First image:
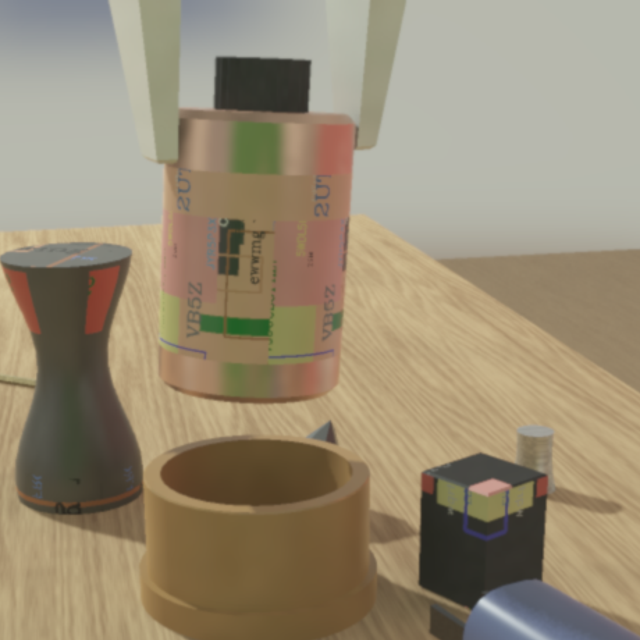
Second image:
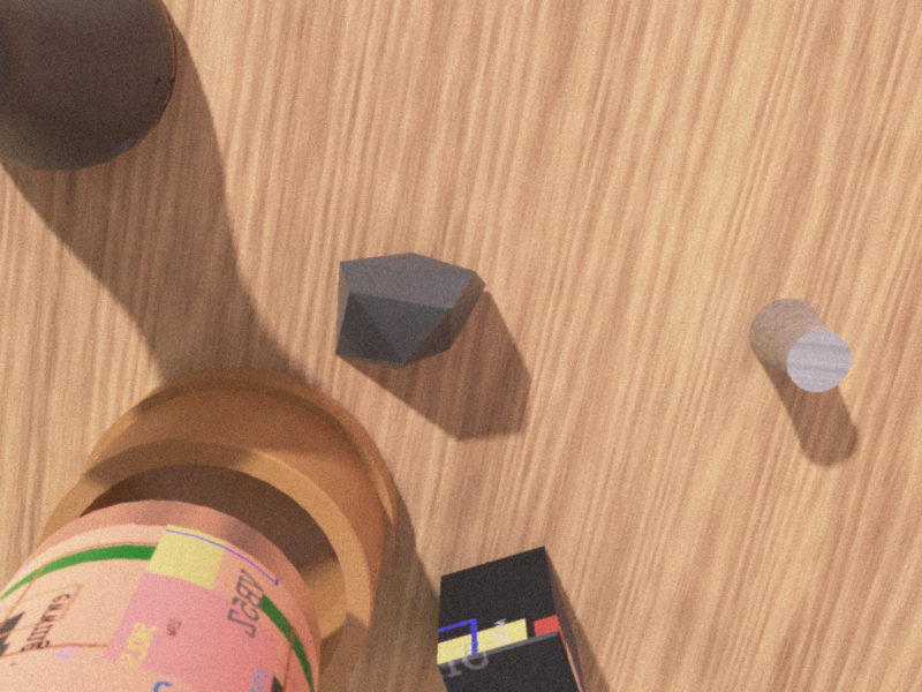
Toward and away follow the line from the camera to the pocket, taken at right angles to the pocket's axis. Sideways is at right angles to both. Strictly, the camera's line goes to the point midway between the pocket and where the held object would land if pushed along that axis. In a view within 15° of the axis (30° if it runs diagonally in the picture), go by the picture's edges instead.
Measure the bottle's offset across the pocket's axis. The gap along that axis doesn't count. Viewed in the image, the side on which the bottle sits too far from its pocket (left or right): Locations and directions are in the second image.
Left
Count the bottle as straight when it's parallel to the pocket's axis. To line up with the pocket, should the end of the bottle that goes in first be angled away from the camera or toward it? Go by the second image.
toward
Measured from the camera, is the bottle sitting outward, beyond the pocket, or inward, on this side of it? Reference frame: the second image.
Inward
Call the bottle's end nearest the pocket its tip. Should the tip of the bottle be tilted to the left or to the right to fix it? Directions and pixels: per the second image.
The tip should be tilted to the right.
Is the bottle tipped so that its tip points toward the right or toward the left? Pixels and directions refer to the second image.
Its tip points toward the left.
